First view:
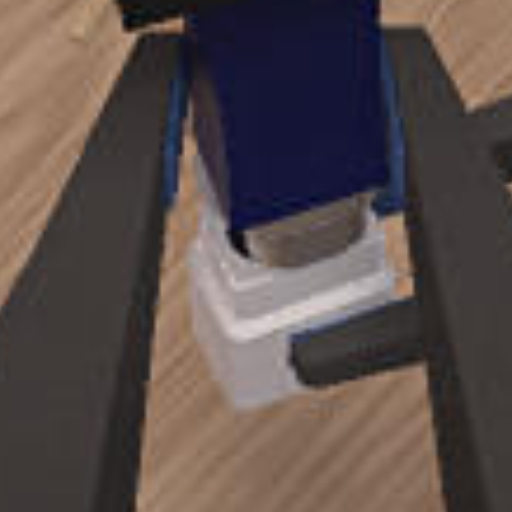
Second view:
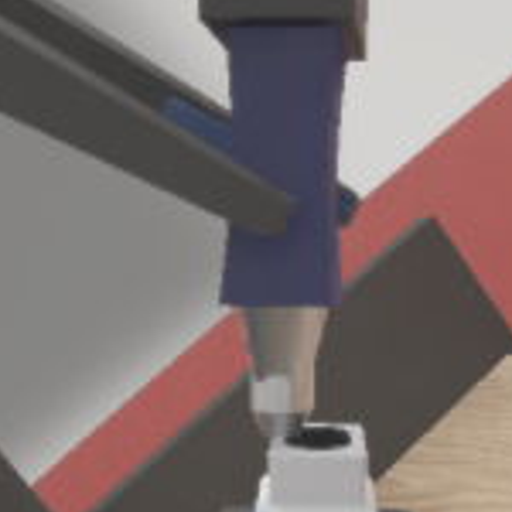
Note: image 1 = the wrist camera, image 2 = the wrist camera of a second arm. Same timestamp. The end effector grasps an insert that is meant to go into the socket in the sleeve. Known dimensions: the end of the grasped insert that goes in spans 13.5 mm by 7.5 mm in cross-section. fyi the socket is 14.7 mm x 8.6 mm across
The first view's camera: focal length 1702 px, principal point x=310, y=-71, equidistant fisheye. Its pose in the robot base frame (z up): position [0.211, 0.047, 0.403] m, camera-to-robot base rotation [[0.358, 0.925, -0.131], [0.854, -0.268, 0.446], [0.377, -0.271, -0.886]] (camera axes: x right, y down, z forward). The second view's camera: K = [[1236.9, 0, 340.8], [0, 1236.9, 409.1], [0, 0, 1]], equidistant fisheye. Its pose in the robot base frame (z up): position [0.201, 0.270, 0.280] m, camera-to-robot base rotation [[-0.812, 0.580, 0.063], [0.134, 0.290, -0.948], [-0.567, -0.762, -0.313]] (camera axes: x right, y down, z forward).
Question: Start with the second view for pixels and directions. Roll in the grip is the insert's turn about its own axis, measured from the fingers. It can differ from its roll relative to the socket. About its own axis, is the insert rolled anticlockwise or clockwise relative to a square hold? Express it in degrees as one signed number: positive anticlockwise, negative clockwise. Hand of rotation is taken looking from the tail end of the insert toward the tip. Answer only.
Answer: 17.8
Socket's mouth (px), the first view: x=290, y=222
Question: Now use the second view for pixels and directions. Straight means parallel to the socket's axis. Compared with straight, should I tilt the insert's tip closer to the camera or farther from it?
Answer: Farther from the camera.
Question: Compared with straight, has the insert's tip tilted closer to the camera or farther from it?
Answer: Closer to the camera.
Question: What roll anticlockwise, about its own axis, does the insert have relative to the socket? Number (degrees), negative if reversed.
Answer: -5.0
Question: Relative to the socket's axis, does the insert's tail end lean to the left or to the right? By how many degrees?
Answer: Right, 0.2 degrees
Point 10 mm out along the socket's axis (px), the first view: x=290, y=164
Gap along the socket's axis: 0.1 cm
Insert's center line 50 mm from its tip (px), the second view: x=289, y=47
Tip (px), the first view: x=310, y=248
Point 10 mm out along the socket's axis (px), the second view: x=318, y=361
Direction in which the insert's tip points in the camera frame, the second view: [-0.02, 0.99, 0.10]
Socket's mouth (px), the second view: x=317, y=437
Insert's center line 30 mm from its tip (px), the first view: x=283, y=68
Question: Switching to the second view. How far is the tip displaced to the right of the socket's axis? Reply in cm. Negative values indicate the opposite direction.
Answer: -0.5
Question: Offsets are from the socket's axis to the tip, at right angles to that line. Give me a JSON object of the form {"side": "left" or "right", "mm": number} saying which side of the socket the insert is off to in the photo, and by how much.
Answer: {"side": "left", "mm": 5}
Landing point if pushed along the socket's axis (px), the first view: x=310, y=251
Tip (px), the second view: x=282, y=433
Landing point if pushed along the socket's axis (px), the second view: x=282, y=437
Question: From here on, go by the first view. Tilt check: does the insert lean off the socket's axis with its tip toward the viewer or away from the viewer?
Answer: Away
